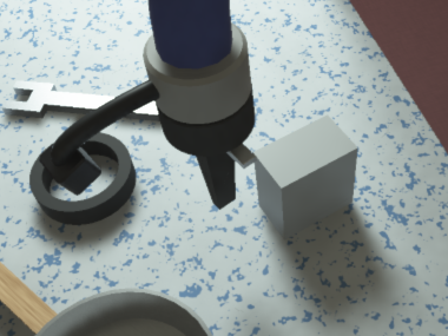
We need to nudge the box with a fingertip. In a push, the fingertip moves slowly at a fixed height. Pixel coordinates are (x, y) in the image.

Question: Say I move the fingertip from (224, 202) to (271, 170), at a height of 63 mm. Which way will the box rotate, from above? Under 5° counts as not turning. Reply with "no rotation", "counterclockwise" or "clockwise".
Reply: clockwise
